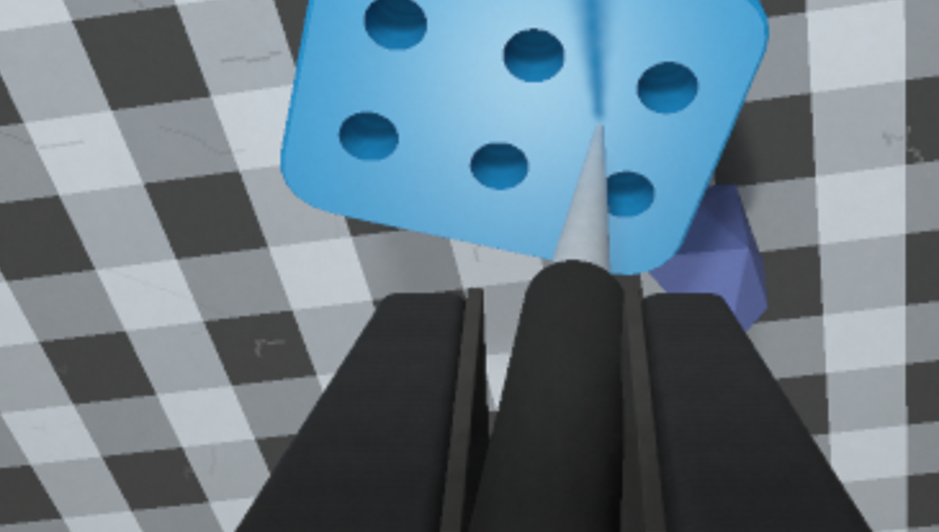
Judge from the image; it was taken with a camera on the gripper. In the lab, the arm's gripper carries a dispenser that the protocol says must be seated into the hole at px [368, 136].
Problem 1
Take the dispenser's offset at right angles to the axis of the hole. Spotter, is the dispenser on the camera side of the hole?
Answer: Yes

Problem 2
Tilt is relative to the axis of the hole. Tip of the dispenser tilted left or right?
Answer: Right

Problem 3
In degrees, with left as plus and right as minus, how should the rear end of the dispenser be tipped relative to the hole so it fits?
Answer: -7°

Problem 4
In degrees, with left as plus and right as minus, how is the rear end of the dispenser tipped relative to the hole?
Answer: +7°

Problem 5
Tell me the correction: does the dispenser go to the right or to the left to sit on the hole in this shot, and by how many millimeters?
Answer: To the left, 26 millimeters

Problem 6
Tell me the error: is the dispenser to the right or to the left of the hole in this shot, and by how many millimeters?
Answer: To the right, 26 millimeters

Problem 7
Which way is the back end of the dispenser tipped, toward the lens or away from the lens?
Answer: Toward the lens
